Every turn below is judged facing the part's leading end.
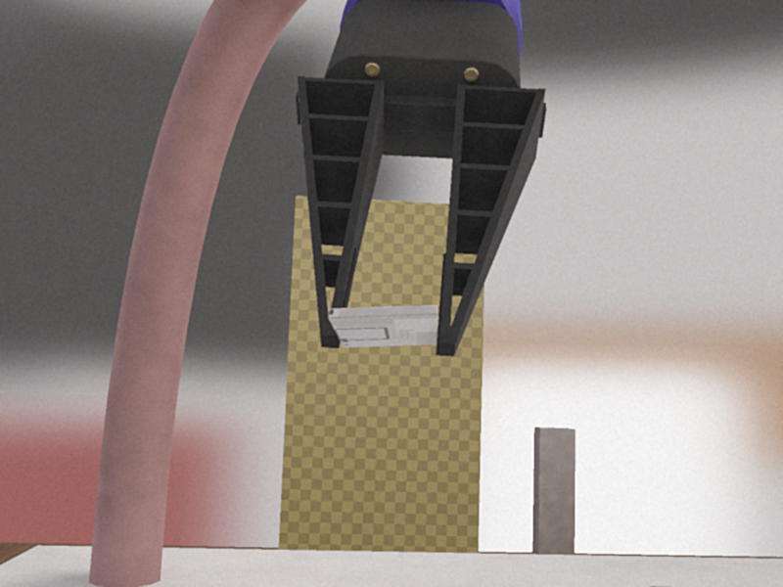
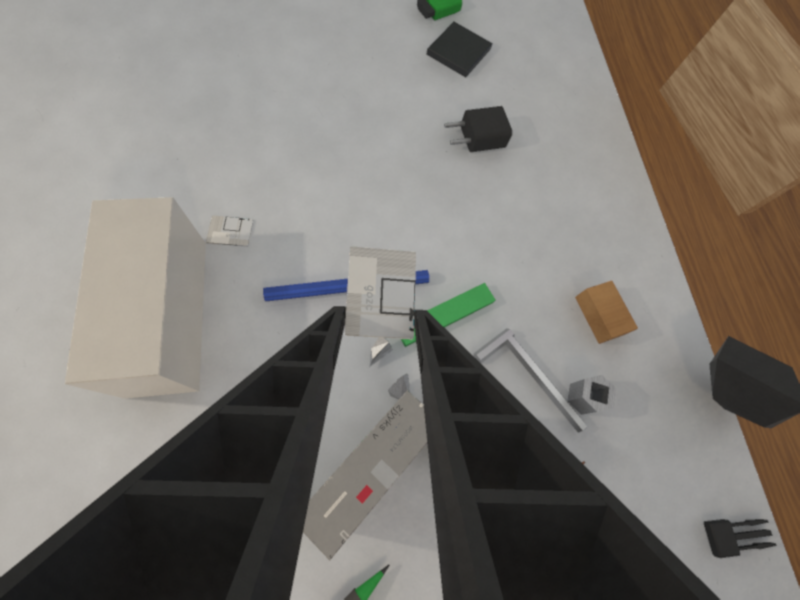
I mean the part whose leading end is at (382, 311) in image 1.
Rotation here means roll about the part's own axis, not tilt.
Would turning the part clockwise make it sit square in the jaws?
Yes
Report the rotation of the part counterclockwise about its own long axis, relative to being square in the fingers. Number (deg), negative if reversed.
6
